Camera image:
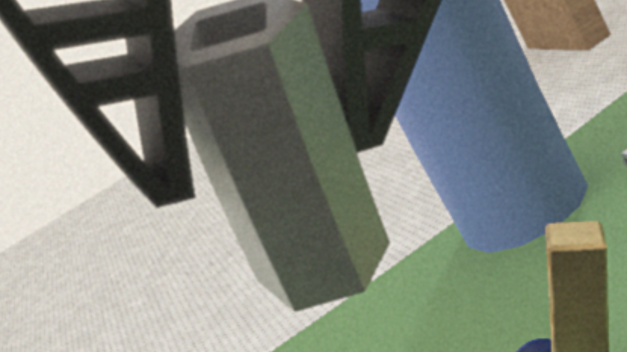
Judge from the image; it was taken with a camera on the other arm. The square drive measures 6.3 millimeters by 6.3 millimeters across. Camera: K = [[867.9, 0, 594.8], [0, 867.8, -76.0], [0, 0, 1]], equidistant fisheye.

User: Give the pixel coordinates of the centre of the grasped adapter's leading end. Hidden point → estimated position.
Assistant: [324, 265]
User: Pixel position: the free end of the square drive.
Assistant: [575, 232]
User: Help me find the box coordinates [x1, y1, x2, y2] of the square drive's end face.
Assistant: [549, 220, 602, 245]
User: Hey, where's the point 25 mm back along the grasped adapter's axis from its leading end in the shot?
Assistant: [235, 44]
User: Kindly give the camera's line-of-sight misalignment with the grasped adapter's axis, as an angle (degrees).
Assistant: 53°
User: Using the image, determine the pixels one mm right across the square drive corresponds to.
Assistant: 9.2
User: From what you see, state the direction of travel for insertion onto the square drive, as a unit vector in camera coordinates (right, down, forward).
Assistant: [0.02, 0.99, 0.11]
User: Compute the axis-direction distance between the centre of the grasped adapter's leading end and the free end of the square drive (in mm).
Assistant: 1.9 mm
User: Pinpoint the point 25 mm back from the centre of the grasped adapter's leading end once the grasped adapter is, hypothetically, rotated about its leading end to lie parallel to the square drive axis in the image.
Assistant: [295, 17]
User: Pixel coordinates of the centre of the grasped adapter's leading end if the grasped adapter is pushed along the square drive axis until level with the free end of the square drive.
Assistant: [327, 281]
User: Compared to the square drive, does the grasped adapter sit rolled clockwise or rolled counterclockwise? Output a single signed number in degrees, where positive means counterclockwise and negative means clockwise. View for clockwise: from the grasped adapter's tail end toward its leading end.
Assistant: 14
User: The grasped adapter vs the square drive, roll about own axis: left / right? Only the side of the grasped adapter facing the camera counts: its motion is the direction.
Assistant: Right
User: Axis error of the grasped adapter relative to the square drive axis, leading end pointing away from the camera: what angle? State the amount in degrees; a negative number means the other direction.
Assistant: 13
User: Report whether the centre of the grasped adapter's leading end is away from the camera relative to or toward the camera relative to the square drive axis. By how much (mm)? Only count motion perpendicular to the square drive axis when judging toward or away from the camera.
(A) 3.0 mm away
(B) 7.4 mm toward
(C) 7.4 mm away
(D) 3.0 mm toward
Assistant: B
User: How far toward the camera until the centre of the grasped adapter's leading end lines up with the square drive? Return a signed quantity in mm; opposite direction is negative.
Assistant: -7.4
